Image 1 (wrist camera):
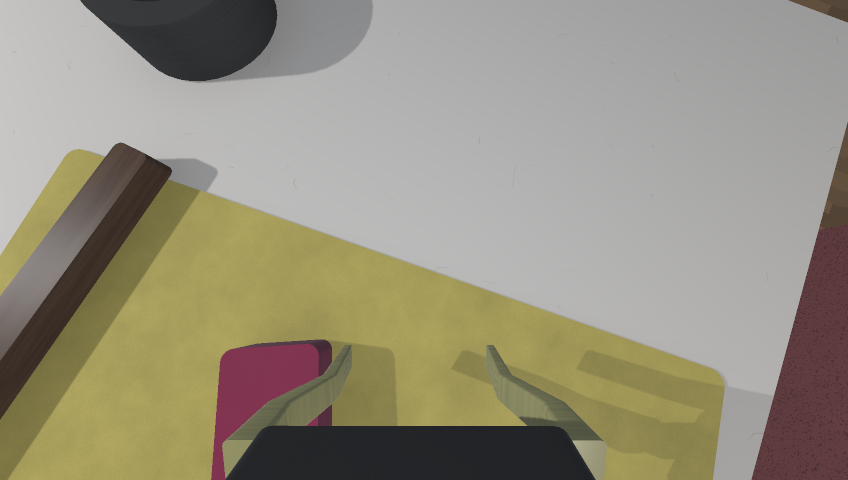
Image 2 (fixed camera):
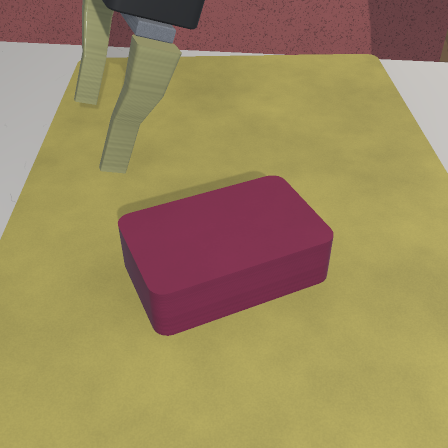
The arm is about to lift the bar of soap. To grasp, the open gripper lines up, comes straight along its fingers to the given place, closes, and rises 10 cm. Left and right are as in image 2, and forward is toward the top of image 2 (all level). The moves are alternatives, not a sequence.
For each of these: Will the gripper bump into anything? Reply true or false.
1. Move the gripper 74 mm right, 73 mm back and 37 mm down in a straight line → true
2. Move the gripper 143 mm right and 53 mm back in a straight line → false
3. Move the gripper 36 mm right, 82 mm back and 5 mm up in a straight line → false
